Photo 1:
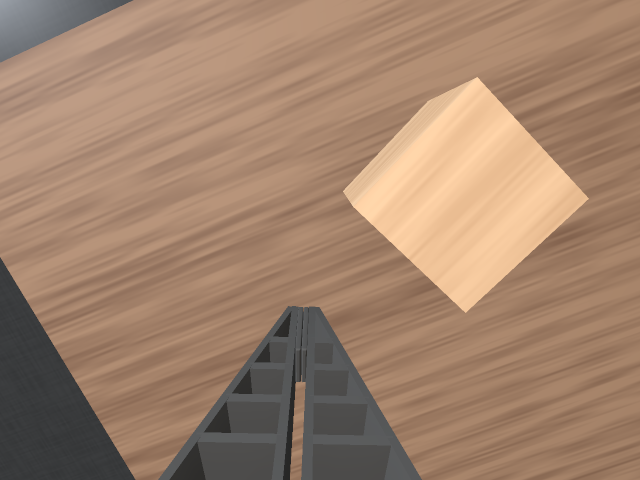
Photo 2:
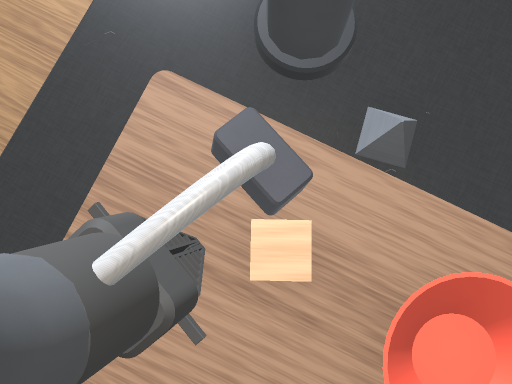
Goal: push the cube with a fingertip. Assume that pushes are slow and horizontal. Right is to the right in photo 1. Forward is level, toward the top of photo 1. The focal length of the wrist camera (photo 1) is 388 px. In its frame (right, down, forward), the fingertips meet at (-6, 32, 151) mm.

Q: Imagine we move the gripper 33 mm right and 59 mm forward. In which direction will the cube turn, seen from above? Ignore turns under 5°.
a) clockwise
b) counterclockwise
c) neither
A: a

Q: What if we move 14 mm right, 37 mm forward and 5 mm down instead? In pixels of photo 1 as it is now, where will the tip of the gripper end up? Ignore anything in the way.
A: (339, 225)

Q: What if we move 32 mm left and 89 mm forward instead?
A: (208, 79)

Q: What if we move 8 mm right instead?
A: (325, 322)

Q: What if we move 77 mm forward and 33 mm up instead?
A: (296, 105)

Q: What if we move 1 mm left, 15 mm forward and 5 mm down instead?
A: (301, 282)

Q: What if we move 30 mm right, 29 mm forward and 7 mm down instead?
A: (378, 246)
